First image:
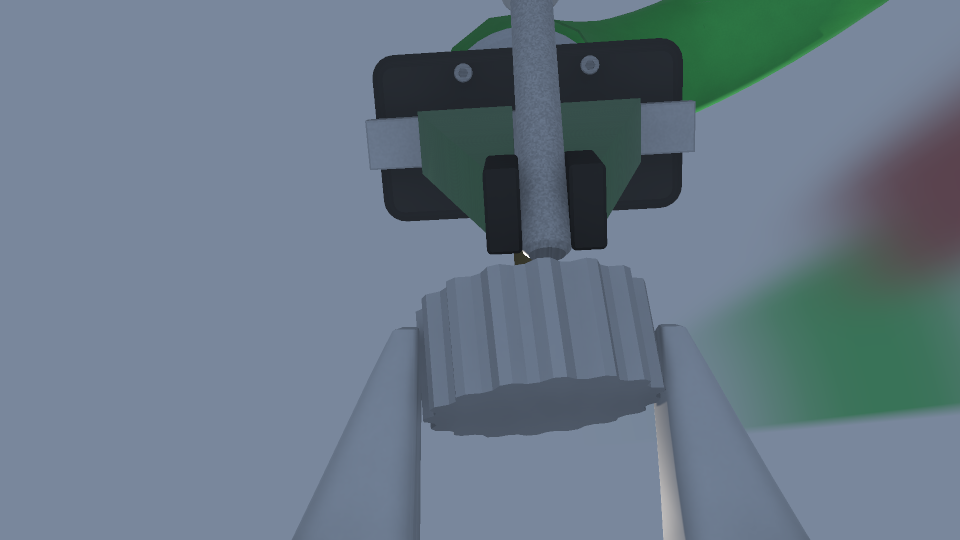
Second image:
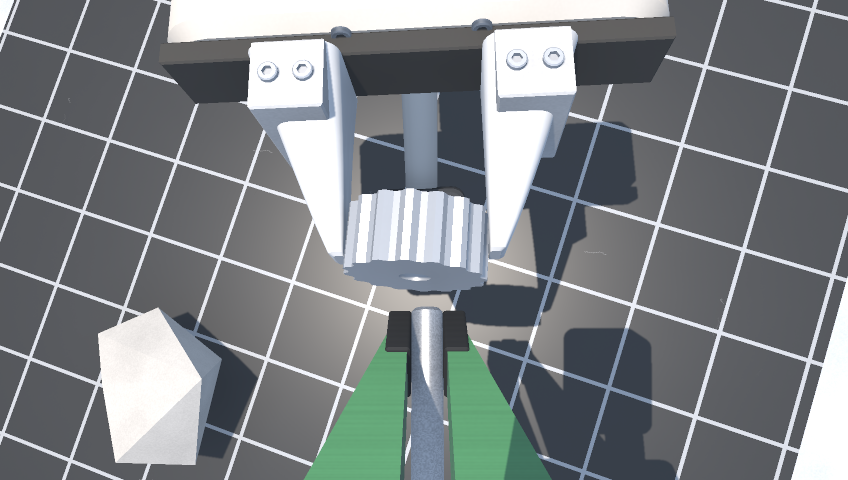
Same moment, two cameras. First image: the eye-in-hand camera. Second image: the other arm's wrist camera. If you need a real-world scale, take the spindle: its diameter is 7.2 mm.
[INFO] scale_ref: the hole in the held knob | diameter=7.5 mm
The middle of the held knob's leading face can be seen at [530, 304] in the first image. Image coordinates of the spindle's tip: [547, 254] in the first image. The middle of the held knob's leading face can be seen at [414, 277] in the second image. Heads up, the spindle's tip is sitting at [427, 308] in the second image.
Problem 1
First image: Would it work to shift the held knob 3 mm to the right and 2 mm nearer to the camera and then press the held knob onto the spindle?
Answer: No. Tilt the held knob's rear end 4 degrees to the left, pivoting on its leading end. Then make that move, and slide it straight on.

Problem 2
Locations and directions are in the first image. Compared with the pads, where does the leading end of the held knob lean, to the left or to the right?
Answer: Left
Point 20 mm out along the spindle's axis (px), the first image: [555, 387]
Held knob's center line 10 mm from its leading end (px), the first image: [538, 370]
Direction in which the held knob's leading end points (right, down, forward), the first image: [-0.10, -0.91, 0.39]
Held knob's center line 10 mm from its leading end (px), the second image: [417, 236]
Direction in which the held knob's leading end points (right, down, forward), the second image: [-0.07, 0.96, -0.27]
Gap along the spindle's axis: 7 mm
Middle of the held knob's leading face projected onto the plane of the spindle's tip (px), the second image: [414, 306]
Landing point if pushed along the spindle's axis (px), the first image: [528, 261]

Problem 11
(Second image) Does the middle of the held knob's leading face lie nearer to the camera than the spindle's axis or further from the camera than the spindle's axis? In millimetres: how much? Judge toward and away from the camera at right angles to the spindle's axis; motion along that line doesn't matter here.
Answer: Nearer, 2 mm
